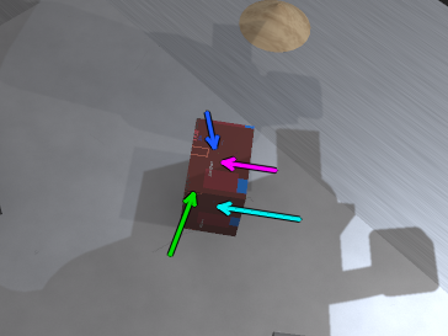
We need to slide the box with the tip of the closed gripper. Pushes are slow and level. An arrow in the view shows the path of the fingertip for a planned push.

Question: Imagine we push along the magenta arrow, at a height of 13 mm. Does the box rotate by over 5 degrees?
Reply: Yes
